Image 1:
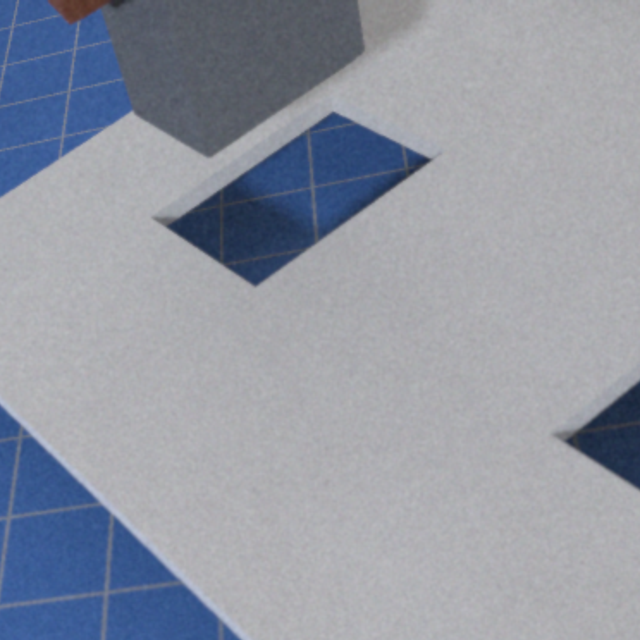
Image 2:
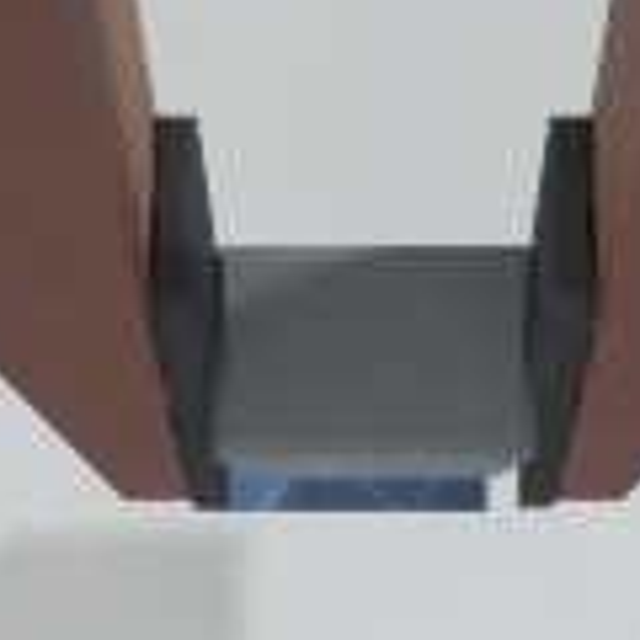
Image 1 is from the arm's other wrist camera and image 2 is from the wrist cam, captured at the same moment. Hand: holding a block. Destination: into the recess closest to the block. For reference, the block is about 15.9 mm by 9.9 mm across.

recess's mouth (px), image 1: (295, 184)
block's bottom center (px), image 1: (249, 91)
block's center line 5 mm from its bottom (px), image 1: (236, 34)
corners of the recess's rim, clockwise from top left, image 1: (150, 217), (330, 94), (447, 149), (255, 287)
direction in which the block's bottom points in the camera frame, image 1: [0.25, 0.61, 0.75]
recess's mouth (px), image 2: (340, 401)
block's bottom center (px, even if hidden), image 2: (370, 398)
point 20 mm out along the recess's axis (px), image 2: (338, 378)
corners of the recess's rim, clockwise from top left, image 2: (186, 287), (493, 287), (490, 512), (192, 512)
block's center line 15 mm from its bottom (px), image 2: (372, 376)
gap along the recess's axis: 10.1 mm
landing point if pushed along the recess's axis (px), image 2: (368, 408)
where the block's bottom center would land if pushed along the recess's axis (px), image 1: (274, 194)
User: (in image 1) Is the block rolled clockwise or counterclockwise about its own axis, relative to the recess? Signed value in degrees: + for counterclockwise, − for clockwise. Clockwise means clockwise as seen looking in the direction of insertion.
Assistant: 0.0
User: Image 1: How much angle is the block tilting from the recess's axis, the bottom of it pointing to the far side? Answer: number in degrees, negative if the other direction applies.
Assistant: 0.4
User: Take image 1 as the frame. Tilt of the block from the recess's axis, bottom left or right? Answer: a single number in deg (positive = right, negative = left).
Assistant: -0.4
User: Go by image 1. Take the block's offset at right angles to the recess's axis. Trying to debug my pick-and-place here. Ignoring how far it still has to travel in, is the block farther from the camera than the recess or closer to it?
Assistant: Closer
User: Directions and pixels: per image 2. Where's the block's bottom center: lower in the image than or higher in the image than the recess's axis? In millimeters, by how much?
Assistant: 0.5 mm lower
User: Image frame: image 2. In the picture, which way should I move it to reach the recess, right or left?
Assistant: left
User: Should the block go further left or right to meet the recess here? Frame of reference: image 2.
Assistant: left
